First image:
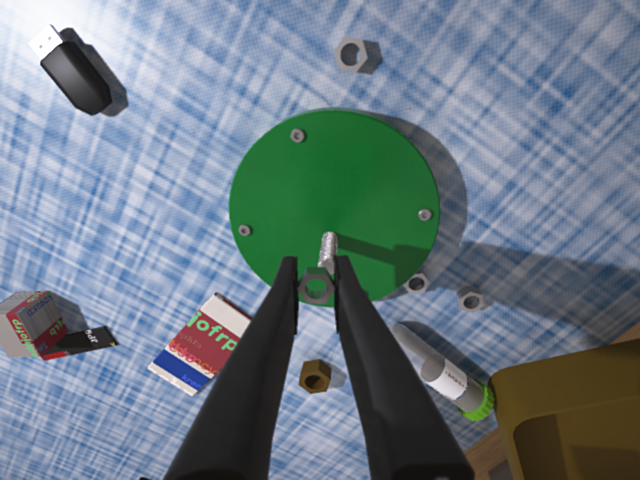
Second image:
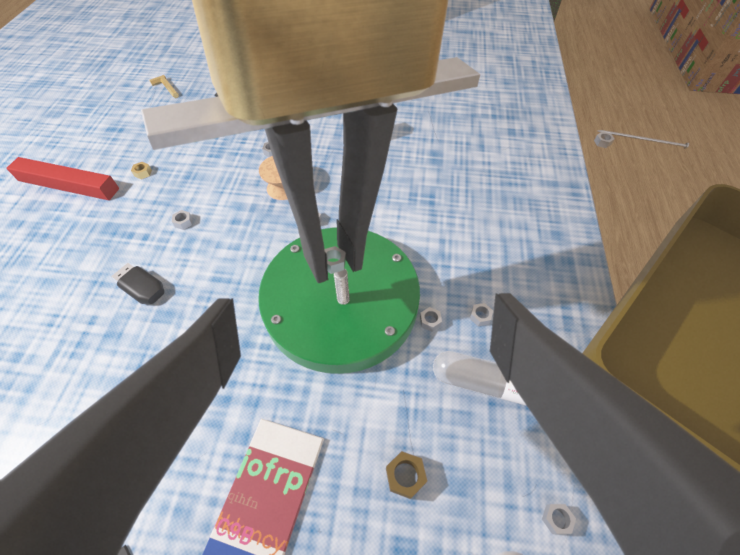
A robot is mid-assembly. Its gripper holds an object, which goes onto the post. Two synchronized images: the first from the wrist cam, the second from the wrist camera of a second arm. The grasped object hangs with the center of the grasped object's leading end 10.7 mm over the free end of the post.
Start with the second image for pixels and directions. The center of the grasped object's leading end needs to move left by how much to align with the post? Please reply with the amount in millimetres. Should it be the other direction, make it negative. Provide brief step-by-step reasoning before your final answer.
Leading end at [333, 264], post at [340, 272]
Gap along the axis ≈ 10.7 mm
Pushed straight on, it lands at [334, 274]
Its miss has a component of 6.0 px left
Scale that way ≈ 1.74 px/mm
Offset = 6.0 / 1.74 = 3.4 mm
Final answer: -3.4
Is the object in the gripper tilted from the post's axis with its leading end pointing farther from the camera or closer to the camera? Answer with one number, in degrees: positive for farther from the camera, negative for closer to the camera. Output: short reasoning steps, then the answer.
Leading end at [333, 264]
10 mm back along its center line: [333, 251]
If it were straight, that would be at [332, 253]
The difference has a component of 1.7 px farther from the camera
At about 1.5 px/mm, that's 1.7 / 1.5 = 1.1 mm
Its rear end leans asin(1.1 / 10) = 6° that way, so its leading end points closer to the camera
Final answer: -6
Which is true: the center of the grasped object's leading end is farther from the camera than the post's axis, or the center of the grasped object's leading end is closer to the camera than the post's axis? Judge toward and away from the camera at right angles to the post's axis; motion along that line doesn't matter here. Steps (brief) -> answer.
The second image: leading end at [333, 264], post at [340, 272]
The first image: leading end at [316, 281], post at [326, 268]
Let g be the gap along the axis, d the offset away from the second image's camera, and s the offset to the right in the second image
s ≈ -3.4 mm
In the second image it looks 5.2 mm out along the axis: 0.56 g + 0.83 d + 0.01 s = 5.2
In the first image it looks 5.7 mm out along the axis: 0.5 g - 0.85 d + 0.17 s = 5.7
Solving: g = 10.8 mm, d = -1.0 mm
Final answer: closer
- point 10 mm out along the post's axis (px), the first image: [325, 280]
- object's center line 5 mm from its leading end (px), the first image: [316, 287]
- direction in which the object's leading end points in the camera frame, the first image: [-0.02, -0.35, 0.94]
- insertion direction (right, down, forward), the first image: [0.07, -0.43, 0.90]
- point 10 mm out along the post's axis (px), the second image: [339, 262]
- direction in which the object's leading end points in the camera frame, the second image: [-0.04, 0.65, 0.76]
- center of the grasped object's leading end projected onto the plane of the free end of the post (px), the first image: [318, 268]
